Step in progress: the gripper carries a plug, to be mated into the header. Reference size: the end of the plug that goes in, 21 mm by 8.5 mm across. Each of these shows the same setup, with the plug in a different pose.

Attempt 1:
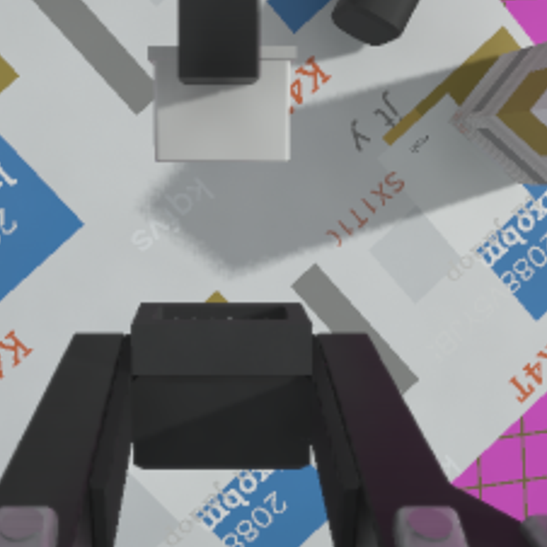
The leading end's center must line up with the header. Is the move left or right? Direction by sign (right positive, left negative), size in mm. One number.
0.0
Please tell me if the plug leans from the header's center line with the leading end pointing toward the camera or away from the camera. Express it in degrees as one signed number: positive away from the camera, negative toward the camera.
0.0
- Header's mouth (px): (221,312)
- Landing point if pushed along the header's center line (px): (221,312)
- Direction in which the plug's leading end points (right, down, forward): [0.00, 0.99, 0.11]
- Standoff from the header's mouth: 24.8 mm

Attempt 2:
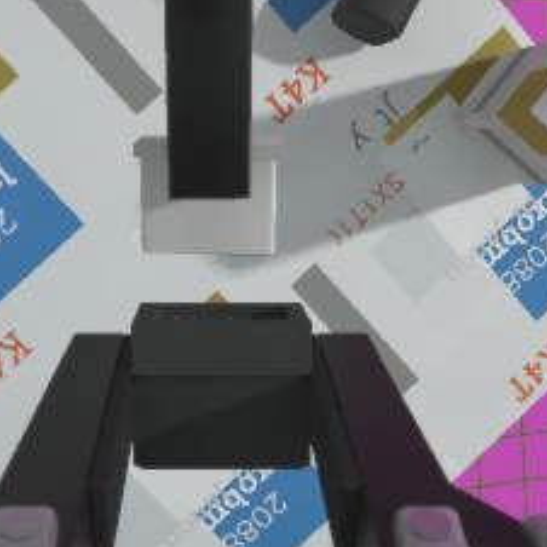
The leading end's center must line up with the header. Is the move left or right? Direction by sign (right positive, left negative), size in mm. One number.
1.9
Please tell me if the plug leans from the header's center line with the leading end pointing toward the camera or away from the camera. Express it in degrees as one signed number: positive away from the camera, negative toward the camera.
8.6
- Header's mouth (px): (221,312)
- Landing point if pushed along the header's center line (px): (209,312)
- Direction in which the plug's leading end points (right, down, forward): [0.00, 0.97, 0.26]
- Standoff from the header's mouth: 10.9 mm

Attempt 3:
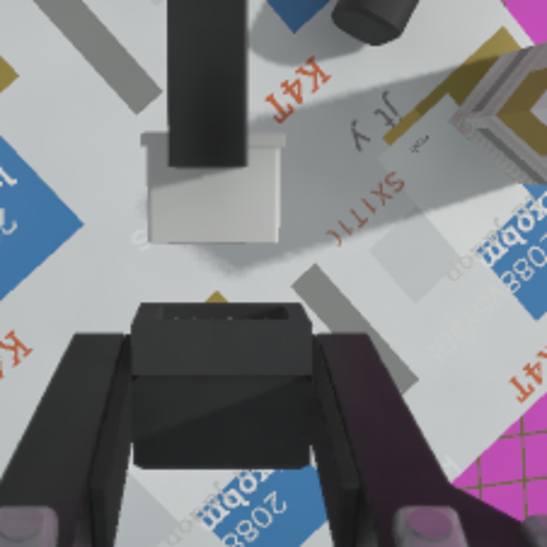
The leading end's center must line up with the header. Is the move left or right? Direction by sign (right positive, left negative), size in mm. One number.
1.3
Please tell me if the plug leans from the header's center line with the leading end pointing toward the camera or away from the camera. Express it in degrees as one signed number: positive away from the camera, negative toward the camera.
2.9
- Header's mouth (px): (221,312)
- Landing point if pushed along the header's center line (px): (213,309)
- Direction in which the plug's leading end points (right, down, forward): [0.00, 0.99, 0.16]
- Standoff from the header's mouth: 11.9 mm

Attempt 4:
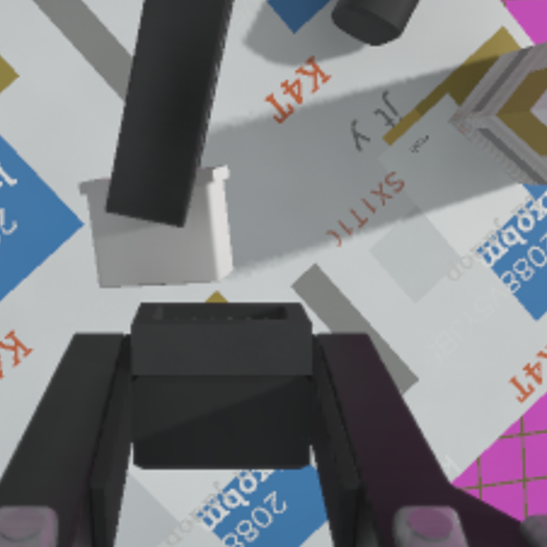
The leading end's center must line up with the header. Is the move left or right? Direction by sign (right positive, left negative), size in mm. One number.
9.0
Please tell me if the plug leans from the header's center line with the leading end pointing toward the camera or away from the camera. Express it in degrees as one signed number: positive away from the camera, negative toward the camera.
0.3
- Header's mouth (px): (221,312)
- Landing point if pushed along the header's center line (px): (166,311)
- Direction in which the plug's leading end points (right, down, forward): [0.11, 0.99, 0.12]
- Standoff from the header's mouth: 5.3 mm

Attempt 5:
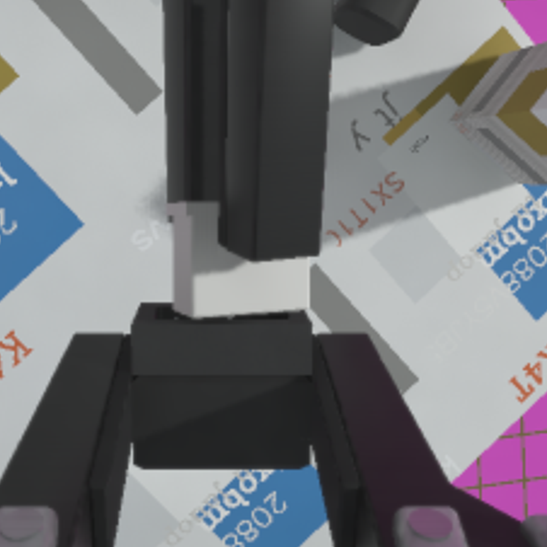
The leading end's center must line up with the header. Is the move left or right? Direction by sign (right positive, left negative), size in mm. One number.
-3.3
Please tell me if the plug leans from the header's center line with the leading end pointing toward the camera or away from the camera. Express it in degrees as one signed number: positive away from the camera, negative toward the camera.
-4.9
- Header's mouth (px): (221,312)
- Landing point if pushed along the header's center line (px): (241,315)
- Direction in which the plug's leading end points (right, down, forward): [0.01, 1.00, 0.03]
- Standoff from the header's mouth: 0.8 mm

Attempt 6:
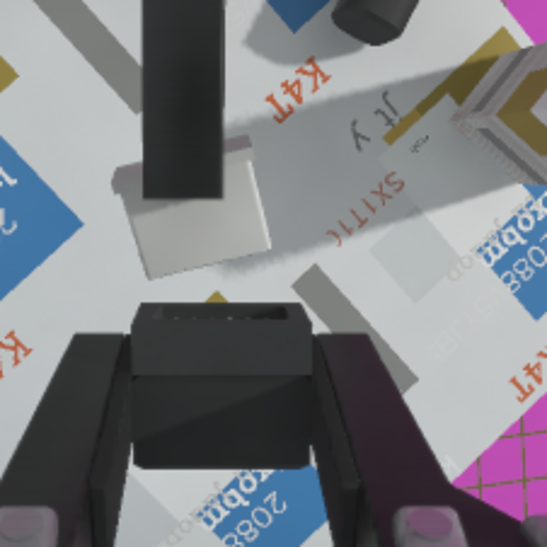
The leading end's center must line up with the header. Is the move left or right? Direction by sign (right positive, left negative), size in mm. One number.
2.1
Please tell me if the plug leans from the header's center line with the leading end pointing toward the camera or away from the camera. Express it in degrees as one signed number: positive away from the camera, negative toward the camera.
13.8
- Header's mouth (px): (221,312)
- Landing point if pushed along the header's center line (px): (208,308)
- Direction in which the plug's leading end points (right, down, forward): [0.25, 0.91, 0.33]
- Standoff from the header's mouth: 8.9 mm

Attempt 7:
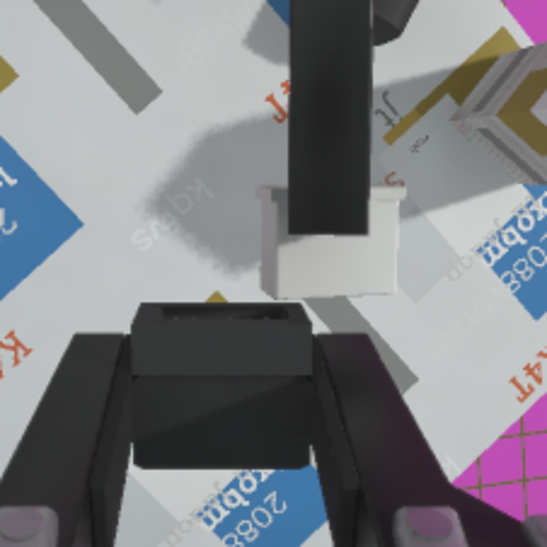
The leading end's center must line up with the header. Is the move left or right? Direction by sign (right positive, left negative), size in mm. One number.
-17.4
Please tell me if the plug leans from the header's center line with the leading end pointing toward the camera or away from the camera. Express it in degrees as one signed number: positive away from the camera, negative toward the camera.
0.0
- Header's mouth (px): (221,312)
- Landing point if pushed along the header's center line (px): (327,311)
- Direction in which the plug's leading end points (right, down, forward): [0.00, 0.99, 0.11]
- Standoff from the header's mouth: 3.2 mm

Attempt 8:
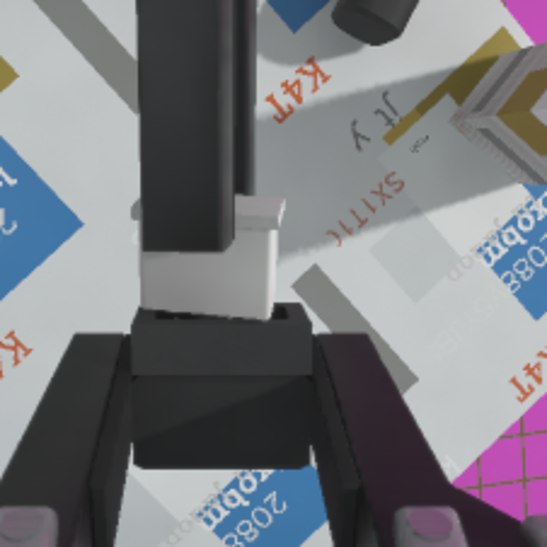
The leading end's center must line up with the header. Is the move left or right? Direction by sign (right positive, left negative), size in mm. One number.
2.1
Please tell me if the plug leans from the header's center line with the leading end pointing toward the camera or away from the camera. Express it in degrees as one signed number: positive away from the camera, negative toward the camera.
14.2
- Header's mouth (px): (221,312)
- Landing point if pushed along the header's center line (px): (208,313)
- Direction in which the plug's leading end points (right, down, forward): [0.00, 0.94, 0.35]
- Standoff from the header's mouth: 1.6 mm
